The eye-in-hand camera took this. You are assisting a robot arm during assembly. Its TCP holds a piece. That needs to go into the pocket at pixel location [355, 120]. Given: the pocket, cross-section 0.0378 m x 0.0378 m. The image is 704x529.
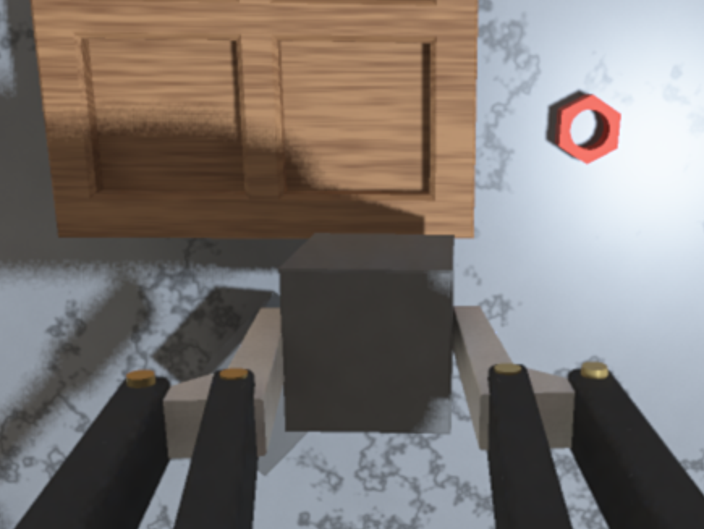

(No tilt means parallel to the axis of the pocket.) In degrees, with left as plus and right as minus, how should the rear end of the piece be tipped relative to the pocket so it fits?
-3°
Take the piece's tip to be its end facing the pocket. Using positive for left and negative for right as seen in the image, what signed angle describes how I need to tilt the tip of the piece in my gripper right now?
3°
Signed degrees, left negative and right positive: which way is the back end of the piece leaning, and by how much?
-3°
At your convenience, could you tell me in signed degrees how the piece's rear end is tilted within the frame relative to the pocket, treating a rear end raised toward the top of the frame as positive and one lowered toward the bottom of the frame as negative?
+2°
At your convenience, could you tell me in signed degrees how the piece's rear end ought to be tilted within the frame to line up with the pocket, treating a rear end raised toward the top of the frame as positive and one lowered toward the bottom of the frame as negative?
-2°
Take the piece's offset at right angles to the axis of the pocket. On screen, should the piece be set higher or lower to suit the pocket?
higher
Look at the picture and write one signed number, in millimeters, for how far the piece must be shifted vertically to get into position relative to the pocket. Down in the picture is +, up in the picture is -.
-42.9 mm
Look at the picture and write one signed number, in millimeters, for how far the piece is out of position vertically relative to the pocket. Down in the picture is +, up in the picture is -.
+42.9 mm
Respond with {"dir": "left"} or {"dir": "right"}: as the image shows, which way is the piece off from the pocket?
{"dir": "right"}
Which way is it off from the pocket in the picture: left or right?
Right
